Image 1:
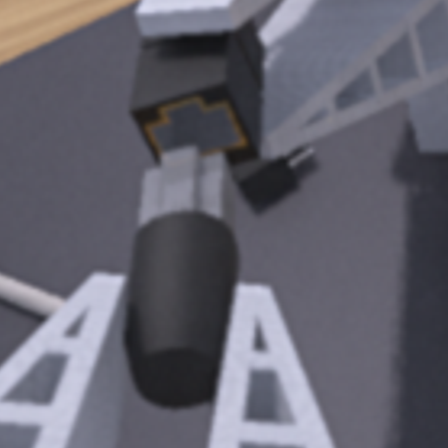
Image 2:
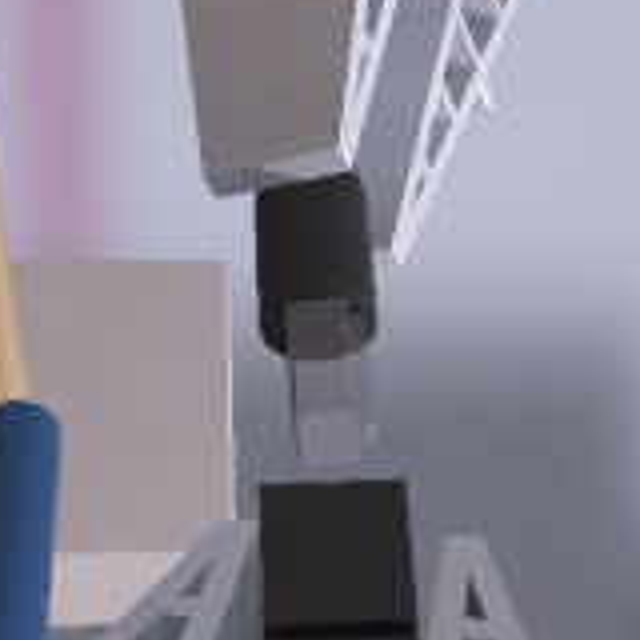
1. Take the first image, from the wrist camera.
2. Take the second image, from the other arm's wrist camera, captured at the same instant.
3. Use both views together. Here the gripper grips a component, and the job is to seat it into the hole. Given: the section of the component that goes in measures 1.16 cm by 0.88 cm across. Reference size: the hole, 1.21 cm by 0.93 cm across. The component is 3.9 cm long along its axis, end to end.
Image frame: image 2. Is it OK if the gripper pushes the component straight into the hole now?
Not yet. Roll the component 5° counterclockwise, as seen from its back end. Then guide it straight in.
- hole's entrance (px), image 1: x=195, y=135
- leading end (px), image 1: x=190, y=178
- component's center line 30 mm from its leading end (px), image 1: x=181, y=326
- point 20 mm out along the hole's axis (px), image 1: x=186, y=221
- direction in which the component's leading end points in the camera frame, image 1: [0.02, -0.63, 0.77]
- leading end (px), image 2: x=325, y=439
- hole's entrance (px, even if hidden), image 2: x=330, y=520
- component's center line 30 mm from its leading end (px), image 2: x=312, y=227
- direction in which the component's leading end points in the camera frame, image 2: [0.06, 0.85, -0.53]
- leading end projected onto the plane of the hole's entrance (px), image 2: x=330, y=520
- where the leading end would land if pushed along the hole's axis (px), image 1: x=195, y=135
